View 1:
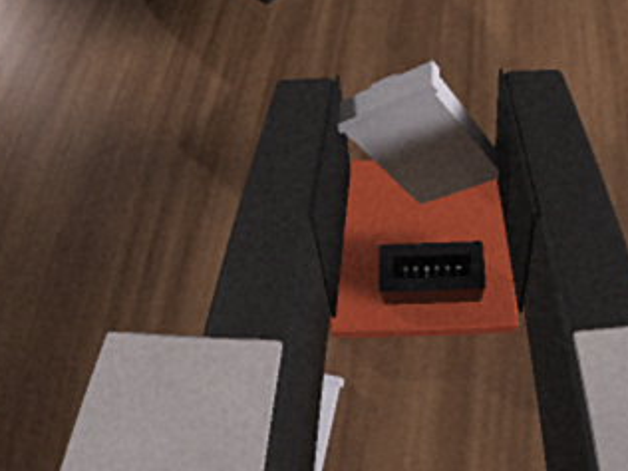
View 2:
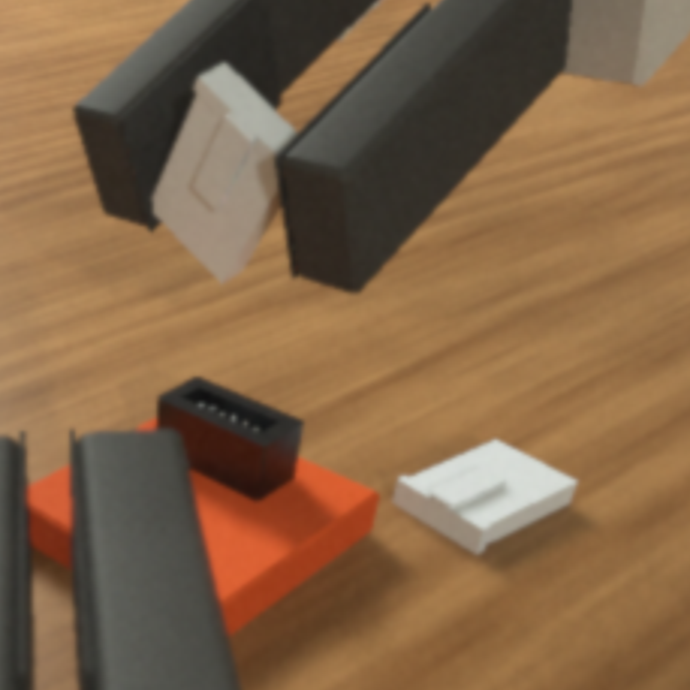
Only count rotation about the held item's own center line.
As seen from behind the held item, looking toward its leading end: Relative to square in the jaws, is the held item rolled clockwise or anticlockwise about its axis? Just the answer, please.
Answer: Clockwise

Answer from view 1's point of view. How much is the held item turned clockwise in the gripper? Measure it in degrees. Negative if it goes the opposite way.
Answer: +3

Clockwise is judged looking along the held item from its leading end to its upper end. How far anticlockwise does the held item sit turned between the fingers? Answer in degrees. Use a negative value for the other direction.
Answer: +3

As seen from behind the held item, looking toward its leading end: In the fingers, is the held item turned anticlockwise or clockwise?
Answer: Clockwise
